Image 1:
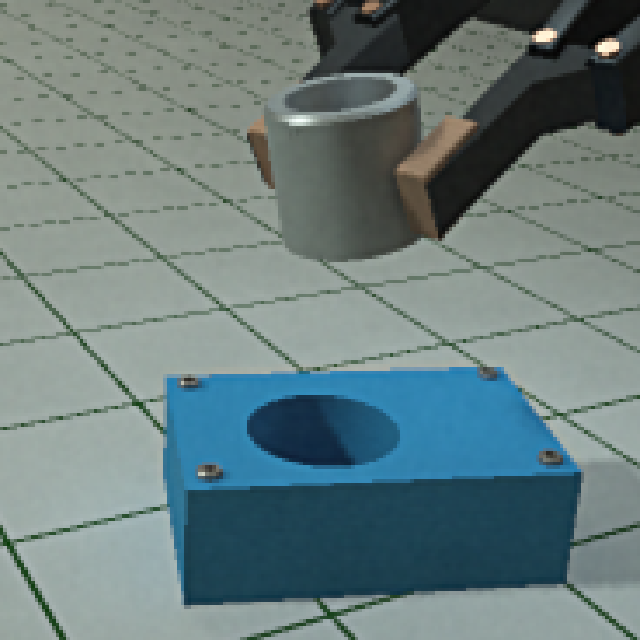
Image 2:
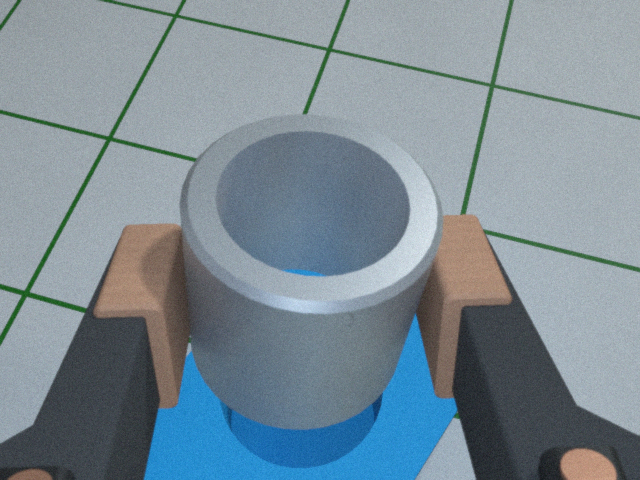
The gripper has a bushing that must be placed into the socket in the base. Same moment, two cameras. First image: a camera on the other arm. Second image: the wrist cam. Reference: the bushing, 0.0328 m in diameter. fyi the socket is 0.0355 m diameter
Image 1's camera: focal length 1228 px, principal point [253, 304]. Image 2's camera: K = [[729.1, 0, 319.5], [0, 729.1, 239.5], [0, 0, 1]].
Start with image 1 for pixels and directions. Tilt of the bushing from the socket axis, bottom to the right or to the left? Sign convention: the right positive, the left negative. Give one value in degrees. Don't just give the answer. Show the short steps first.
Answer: Bottom at [355, 230]
30 mm back along its center line: [340, 98]
If it were straight, that would be at [365, 95]
The difference has a component of 25.3 px to the left
At about 4.76 px/mm, that's 25.3 / 4.76 = 5.3 mm
Its rear end leans asin(5.3 / 30) = 10° that way, so its bottom points to the right
Final answer: 10
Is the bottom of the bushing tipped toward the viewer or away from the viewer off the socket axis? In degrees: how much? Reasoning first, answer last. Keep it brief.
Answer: If it were straight, the bushing would be seen about 72° from end-on
It's seen about 68° from end-on
Its rear end leans 72 - 68 = 4° toward the viewer, so its bottom points away from the viewer
Final answer: Away, 4°
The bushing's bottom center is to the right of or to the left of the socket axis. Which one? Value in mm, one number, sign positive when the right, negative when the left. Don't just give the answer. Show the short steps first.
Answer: Bottom at [355, 230], socket at [323, 428]
Gap along the axis ≈ 46.6 mm
Pushed straight in, it lands at [342, 420]
Its miss has a component of 18.7 px to the right
Scale that way ≈ 4.31 px/mm
Offset = 18.7 / 4.31 = 4.3 mm
Final answer: 4.3
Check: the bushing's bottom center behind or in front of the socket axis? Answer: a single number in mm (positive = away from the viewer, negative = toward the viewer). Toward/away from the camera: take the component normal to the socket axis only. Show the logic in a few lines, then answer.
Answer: Image 1: bottom at [355, 230], socket at [323, 428]
Image 2: bottom at [296, 331], socket at [301, 384]
Let g be the gap along the axis, d the offset away from image 1's camera, and s the offset to the right in image 1
s ≈ 4.3 mm
In image 1 it looks 43.6 mm out along the axis: 0.89 g + 0.46 d = 43.6
In image 2 it looks 8.2 mm out along the axis: 0.31 g - 0.75 d - 0.58 s = 8.2
Solving: g = 46.4 mm, d = 4.9 mm
Final answer: 4.9
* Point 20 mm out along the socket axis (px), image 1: [328, 349]
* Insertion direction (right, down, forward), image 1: [-0.04, 0.93, 0.37]
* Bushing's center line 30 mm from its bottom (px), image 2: [313, 202]
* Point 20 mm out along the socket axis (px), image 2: [299, 351]
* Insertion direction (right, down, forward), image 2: [-0.01, 0.49, 0.87]
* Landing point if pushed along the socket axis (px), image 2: [301, 415]
